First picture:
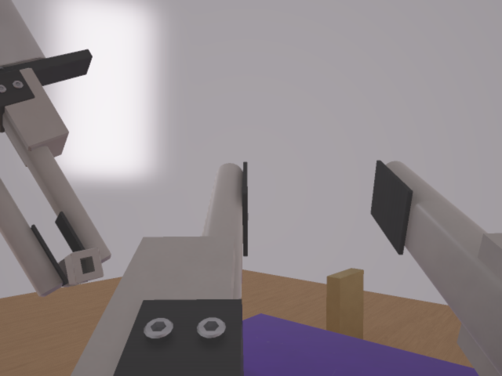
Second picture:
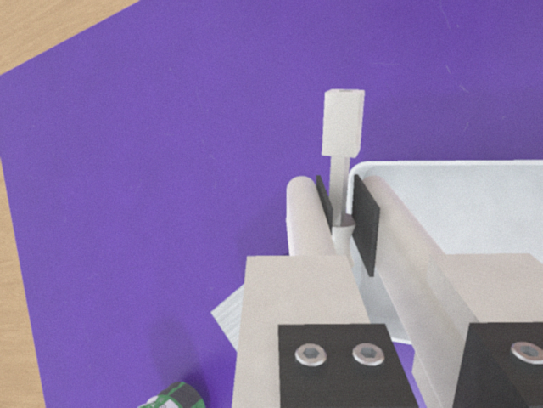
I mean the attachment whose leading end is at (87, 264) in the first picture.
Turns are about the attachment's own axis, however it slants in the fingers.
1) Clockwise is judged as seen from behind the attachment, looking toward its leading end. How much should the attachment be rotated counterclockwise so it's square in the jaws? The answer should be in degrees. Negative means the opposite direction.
-18

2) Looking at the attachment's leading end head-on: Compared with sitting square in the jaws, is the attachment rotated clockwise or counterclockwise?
clockwise

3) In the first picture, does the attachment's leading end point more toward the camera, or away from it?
toward
